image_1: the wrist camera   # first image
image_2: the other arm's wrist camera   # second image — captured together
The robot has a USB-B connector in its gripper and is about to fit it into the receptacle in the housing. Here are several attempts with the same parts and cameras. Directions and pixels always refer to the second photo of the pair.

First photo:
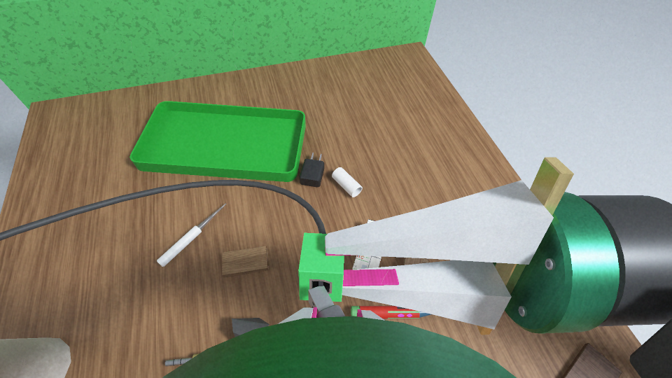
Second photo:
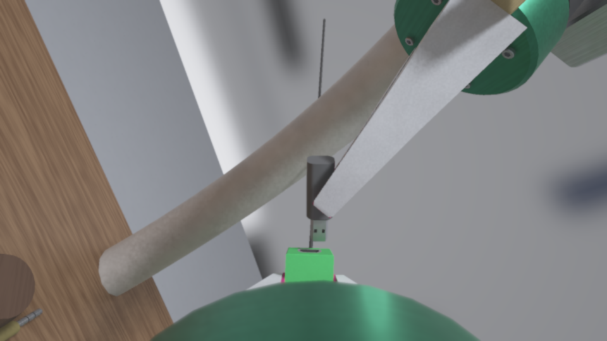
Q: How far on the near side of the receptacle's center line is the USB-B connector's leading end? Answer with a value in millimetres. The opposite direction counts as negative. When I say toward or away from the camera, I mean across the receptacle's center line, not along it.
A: -1.9
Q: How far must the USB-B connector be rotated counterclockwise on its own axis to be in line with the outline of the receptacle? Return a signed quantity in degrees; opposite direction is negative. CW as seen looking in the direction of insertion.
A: 0
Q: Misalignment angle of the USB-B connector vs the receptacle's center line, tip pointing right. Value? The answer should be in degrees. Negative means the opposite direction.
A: 1
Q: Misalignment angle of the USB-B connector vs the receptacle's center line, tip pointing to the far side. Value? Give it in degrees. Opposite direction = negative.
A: 27
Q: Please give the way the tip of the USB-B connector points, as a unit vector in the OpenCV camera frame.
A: [-0.01, 0.93, 0.37]

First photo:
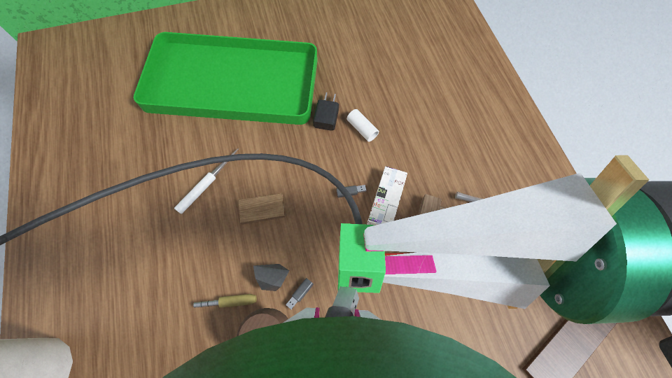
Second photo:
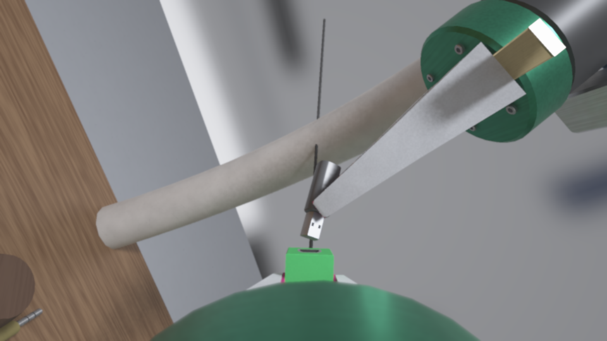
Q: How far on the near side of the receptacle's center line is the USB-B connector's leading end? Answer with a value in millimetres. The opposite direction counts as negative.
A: -4.7
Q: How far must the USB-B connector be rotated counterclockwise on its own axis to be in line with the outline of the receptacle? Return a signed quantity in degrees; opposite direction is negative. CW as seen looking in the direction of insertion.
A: -19
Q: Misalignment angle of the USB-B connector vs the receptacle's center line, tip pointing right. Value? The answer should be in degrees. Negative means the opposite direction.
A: -13
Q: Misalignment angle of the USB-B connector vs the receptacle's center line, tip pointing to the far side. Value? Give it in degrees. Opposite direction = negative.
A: -17
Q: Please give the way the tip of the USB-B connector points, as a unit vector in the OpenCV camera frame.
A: [-0.26, 0.89, -0.36]

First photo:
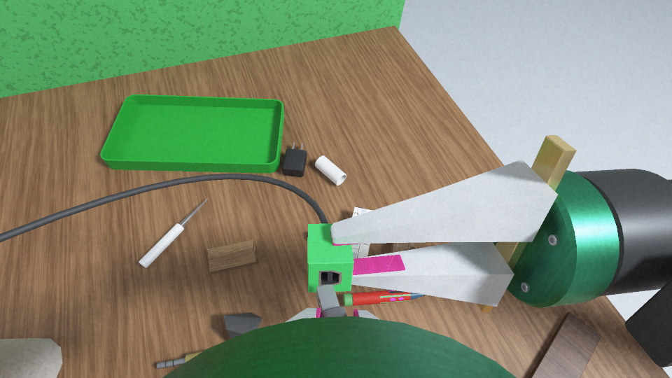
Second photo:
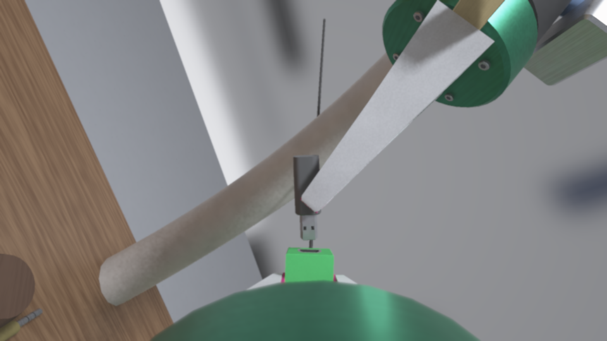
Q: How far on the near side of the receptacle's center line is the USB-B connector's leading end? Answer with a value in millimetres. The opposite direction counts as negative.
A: -2.8
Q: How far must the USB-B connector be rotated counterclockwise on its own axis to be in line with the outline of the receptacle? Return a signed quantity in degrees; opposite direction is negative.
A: 0
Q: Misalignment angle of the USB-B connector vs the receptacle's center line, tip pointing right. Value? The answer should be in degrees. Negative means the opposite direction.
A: 4
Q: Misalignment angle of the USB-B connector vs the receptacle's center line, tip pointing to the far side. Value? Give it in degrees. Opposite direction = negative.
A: 13
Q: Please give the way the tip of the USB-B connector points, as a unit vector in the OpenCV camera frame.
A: [0.04, 0.99, 0.13]
